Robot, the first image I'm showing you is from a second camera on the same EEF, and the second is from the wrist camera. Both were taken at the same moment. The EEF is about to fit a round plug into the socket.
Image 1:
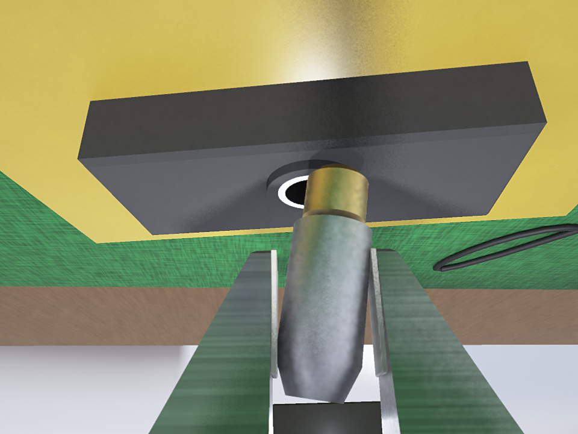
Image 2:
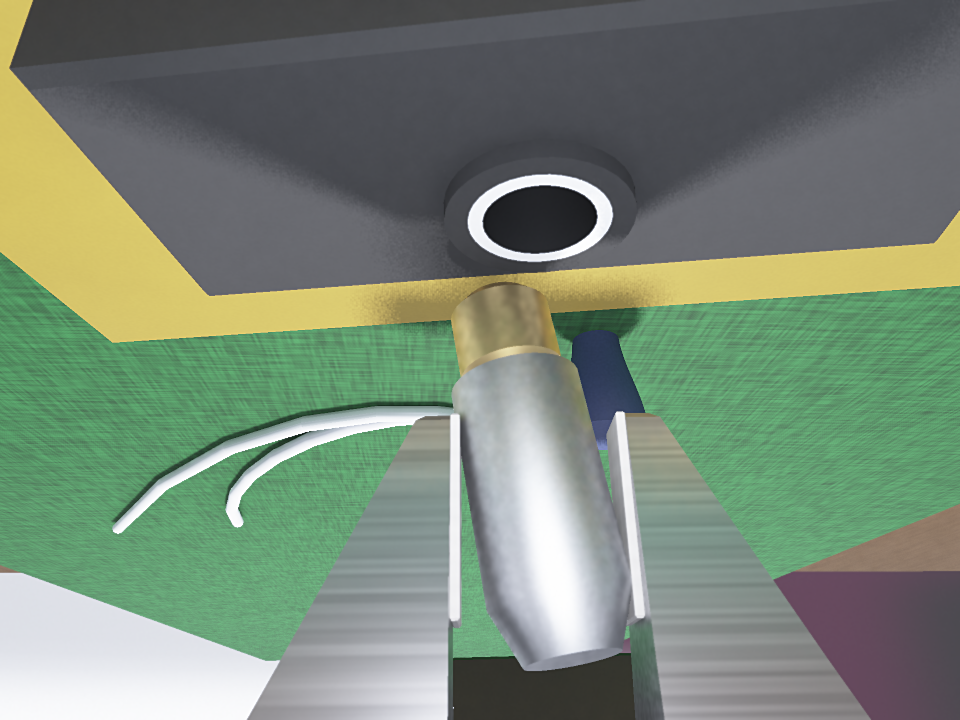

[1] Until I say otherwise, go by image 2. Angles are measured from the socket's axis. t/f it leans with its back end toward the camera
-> true

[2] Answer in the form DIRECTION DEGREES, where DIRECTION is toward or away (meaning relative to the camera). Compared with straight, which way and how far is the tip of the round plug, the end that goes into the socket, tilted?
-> away 4

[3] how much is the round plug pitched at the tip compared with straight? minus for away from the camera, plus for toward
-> -4°

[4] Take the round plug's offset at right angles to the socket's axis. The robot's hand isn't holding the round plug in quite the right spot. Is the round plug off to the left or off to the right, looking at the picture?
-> It's off to the left.

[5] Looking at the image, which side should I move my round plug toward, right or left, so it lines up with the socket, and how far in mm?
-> Right, 6.2 mm

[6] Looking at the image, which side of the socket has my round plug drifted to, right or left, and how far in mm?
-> Left, 6.2 mm

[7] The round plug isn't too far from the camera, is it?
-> Yes, it is.

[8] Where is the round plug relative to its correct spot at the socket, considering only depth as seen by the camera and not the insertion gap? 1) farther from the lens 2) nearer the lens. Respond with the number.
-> 1

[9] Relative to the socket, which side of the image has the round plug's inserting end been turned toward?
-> Left
